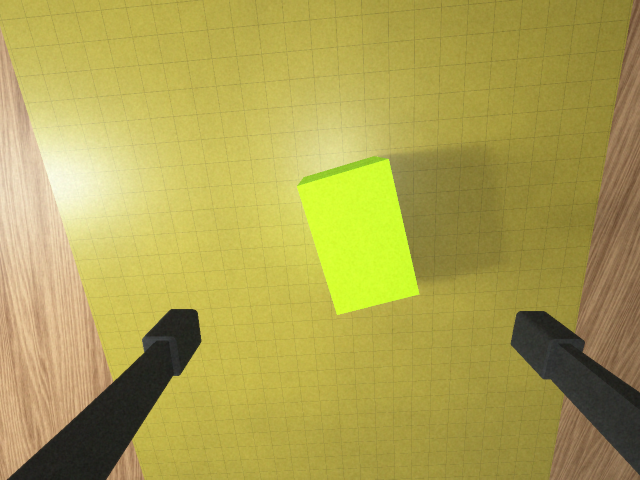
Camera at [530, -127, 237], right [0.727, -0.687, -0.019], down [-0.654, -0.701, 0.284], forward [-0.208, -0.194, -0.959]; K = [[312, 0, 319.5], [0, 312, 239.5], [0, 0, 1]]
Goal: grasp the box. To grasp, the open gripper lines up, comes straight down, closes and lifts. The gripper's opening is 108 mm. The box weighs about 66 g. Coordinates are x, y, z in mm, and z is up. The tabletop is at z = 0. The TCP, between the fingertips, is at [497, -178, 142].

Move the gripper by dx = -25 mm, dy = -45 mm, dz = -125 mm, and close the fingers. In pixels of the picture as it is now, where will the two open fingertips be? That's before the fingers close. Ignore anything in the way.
[285, 294] and [425, 295]

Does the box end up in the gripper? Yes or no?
No

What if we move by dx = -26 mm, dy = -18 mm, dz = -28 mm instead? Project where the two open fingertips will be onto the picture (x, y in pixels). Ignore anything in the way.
[216, 350] and [451, 352]

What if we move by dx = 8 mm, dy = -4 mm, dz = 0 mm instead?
[224, 320] and [539, 322]

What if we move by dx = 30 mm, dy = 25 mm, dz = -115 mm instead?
[268, 180] and [431, 180]
